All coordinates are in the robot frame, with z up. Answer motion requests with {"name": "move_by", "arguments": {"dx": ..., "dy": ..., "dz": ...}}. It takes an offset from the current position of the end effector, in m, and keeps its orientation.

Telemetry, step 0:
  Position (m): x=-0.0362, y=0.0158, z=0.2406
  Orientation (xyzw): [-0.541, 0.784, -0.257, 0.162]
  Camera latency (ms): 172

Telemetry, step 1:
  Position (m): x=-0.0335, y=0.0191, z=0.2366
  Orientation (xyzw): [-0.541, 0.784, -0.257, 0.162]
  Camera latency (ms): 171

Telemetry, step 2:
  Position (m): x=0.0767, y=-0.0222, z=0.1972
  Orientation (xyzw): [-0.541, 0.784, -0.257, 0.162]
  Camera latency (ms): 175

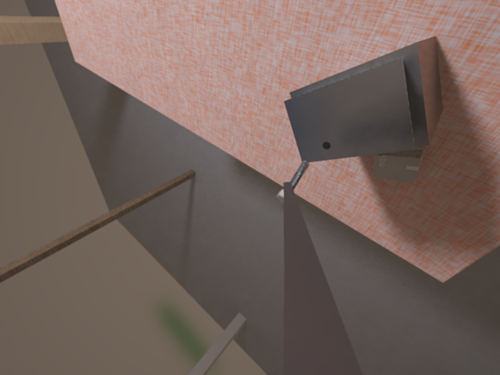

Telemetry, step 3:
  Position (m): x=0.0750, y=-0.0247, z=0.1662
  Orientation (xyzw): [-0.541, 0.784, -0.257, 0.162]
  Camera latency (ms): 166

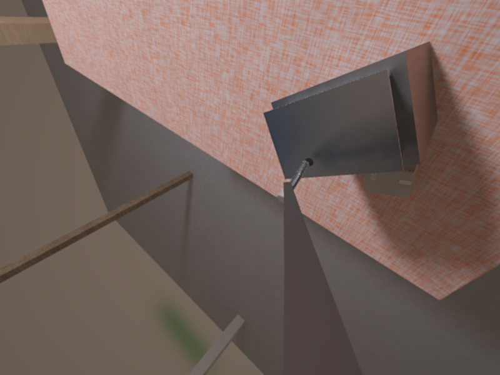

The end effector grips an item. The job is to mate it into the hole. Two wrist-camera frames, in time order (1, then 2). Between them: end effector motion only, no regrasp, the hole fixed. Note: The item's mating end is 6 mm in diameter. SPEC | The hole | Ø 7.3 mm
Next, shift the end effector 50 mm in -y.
{"name": "move_by", "arguments": {"dx": 0.0000, "dy": -0.0500, "dz": 0.0000}}
